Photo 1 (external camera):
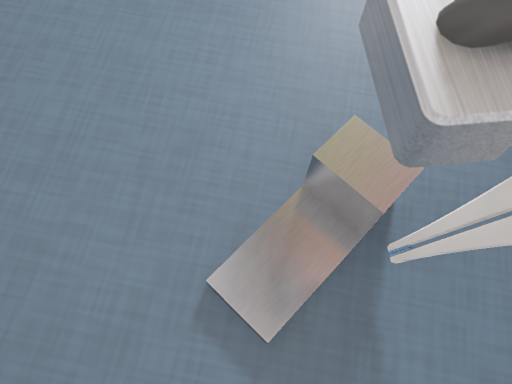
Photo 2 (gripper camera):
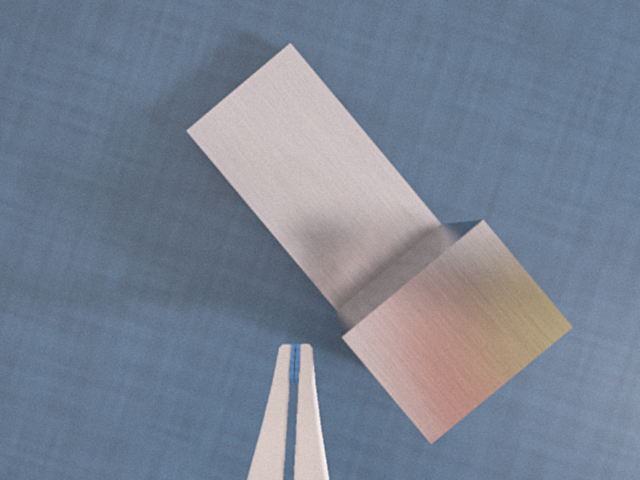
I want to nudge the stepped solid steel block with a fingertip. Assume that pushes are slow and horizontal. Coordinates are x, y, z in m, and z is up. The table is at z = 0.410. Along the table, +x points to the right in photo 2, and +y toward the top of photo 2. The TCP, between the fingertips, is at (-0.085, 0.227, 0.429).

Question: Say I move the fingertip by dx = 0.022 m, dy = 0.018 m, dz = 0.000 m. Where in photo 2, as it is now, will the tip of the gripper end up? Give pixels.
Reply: (355, 298)

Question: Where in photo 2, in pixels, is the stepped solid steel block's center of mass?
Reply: (392, 268)

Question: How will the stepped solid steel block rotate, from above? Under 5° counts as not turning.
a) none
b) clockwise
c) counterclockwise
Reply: a
